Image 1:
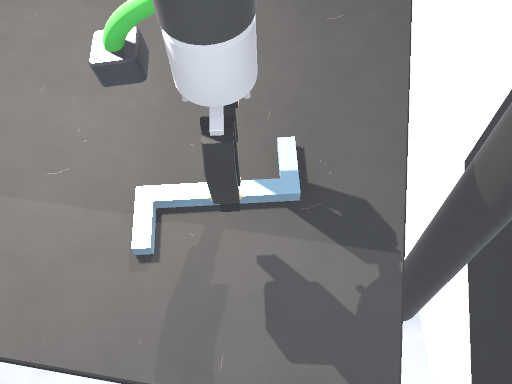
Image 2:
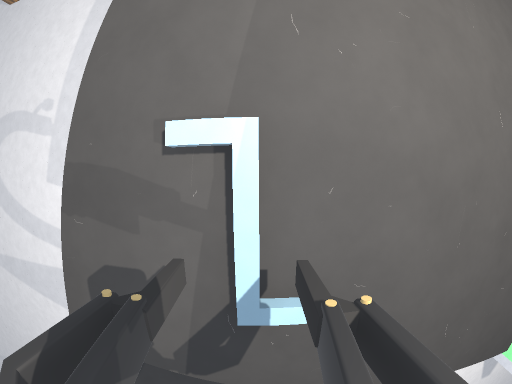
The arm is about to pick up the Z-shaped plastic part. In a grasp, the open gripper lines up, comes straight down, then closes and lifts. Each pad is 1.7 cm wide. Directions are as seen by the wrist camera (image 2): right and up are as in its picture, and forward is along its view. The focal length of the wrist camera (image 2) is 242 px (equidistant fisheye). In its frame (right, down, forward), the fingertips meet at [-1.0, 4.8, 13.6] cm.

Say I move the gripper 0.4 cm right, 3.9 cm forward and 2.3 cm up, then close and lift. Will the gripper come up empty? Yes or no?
No

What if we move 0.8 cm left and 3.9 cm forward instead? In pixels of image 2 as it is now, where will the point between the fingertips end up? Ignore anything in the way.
[231, 256]

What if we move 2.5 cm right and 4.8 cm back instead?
[293, 311]
